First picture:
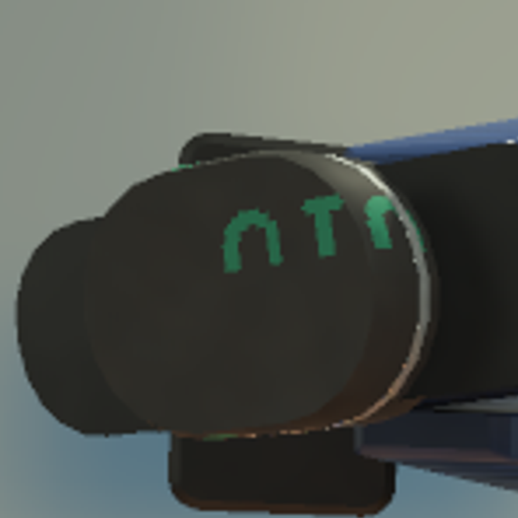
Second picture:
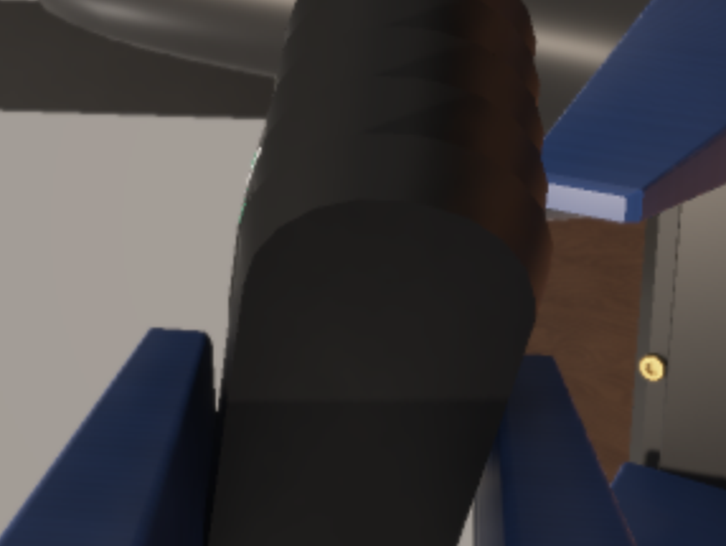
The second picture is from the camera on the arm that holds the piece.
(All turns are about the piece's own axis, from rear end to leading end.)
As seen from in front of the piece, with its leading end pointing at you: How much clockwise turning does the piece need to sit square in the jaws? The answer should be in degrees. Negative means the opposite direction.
+7.0

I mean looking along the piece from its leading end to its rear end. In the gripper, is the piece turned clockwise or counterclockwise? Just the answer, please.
Counterclockwise
